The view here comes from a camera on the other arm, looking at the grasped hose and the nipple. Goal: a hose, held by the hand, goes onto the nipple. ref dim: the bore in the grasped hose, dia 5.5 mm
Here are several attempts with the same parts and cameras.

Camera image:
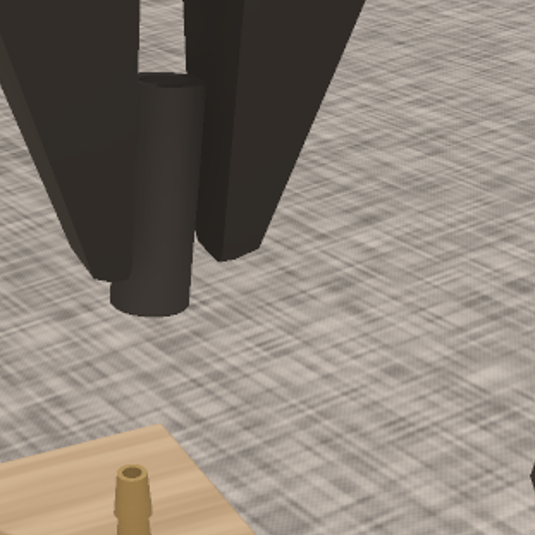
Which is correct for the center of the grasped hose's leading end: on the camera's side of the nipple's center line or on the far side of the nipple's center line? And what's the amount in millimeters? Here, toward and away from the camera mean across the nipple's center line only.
camera's side, 3.6 mm
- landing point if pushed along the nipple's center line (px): [151, 488]
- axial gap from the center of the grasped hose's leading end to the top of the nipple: 26.0 mm

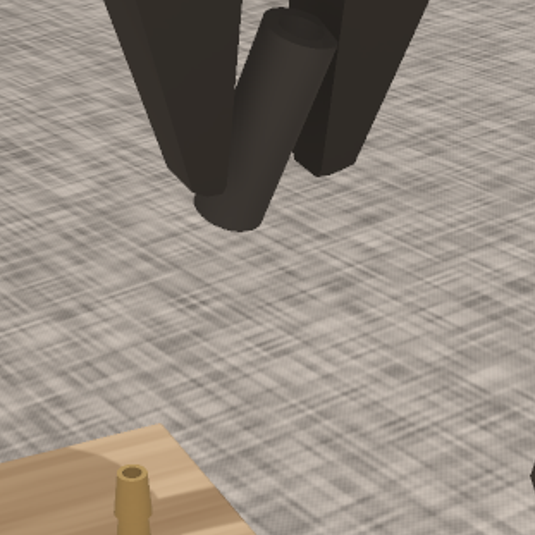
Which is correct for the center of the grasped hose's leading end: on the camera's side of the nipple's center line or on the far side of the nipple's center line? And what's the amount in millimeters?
far side, 18.0 mm
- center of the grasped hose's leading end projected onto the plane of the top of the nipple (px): [223, 399]
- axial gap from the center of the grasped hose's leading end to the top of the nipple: 27.9 mm

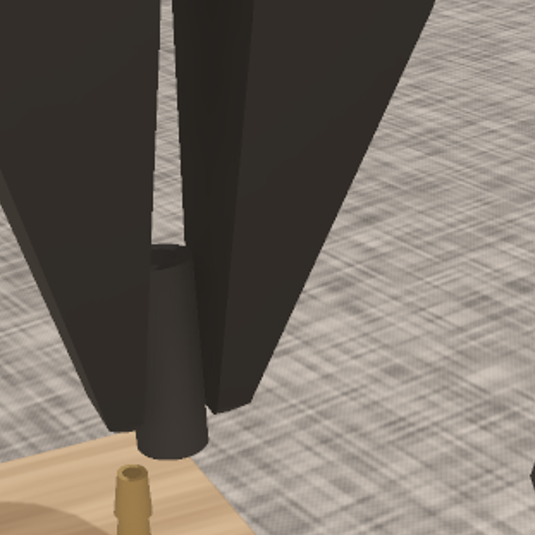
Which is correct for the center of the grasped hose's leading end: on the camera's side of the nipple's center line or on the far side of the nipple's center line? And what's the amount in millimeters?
far side, 1.4 mm
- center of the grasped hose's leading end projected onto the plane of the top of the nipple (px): [173, 465]
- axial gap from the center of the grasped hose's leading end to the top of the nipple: 3.3 mm

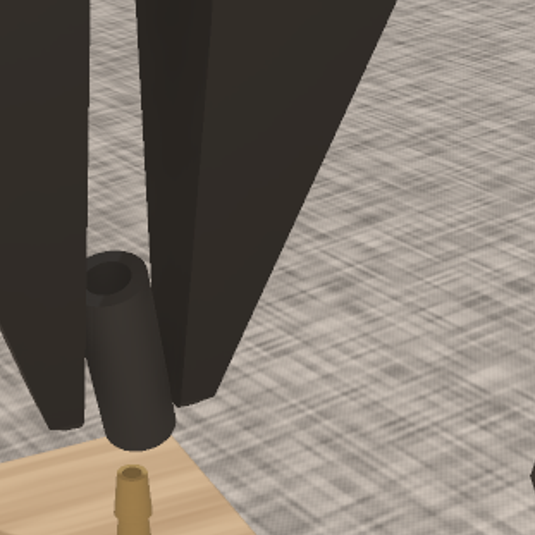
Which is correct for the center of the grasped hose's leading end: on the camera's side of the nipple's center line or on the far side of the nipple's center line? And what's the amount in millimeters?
far side, 0.7 mm
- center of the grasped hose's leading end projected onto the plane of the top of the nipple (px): [141, 469]
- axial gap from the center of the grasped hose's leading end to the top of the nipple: 6.7 mm

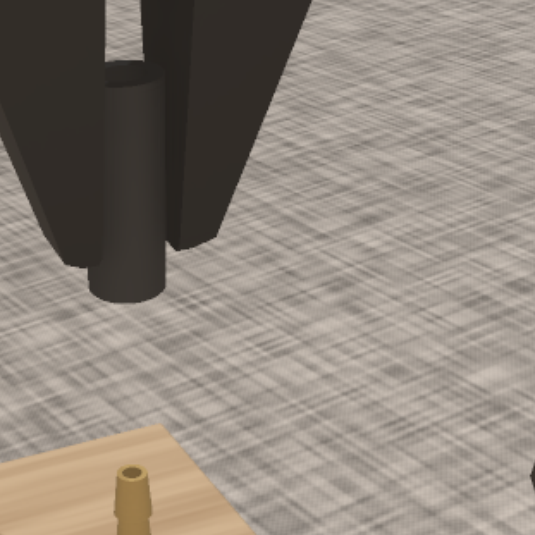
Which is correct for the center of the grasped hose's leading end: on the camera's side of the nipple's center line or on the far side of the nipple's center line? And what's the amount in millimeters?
0.0 mm
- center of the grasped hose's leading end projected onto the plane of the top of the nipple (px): [132, 472]
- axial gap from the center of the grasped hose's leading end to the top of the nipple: 26.5 mm

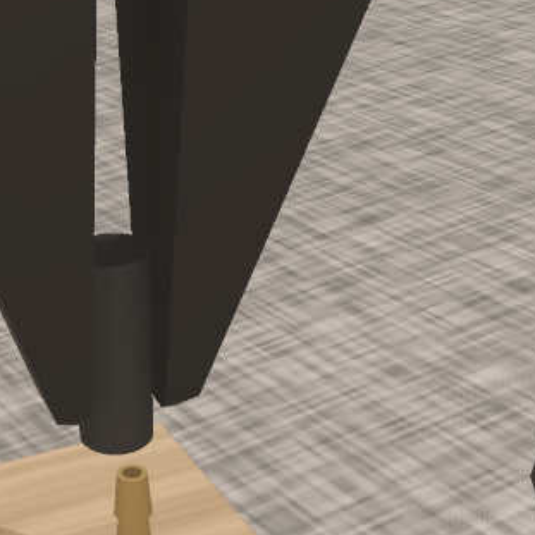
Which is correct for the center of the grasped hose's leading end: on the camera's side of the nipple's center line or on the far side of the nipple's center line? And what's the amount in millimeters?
camera's side, 2.1 mm
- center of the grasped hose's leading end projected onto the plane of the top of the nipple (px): [118, 482]
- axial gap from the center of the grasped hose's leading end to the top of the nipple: 7.0 mm

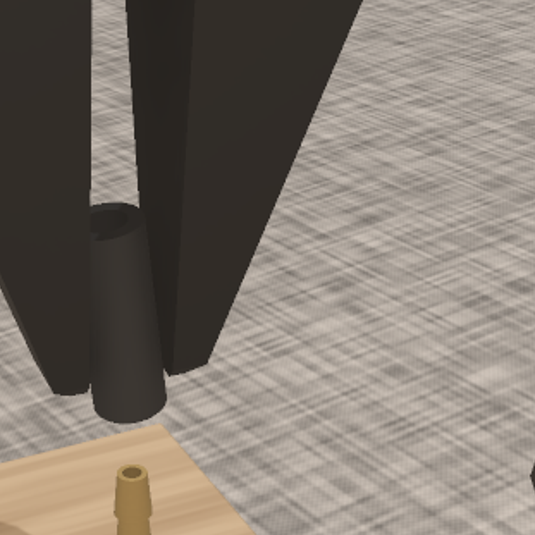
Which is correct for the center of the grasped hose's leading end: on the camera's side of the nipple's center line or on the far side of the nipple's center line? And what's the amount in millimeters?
0.0 mm
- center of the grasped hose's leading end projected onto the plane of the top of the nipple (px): [132, 472]
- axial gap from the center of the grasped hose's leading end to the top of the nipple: 10.4 mm

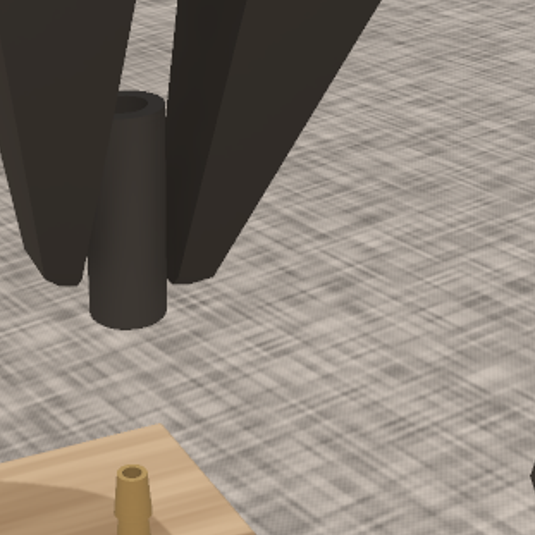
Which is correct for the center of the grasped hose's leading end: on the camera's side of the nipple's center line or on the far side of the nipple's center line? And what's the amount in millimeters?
camera's side, 0.1 mm
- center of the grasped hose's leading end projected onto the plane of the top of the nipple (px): [132, 473]
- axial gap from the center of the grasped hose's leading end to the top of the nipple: 23.2 mm
